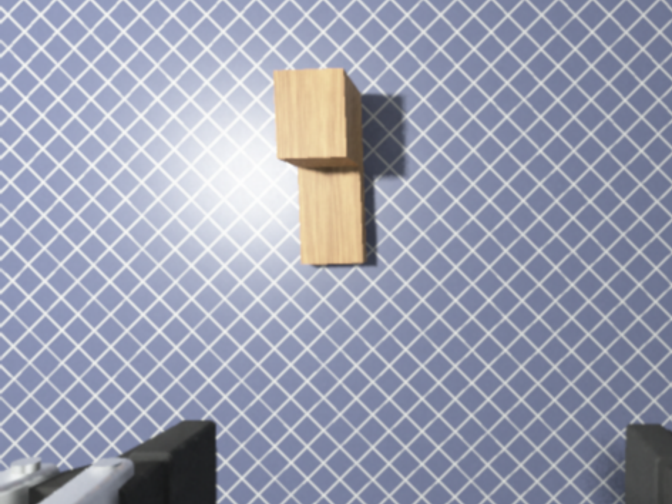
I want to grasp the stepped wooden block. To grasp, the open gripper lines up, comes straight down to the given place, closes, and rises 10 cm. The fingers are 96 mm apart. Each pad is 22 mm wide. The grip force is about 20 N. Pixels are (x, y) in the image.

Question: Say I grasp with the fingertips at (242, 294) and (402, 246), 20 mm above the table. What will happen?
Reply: The fingers miss it, and close on air.
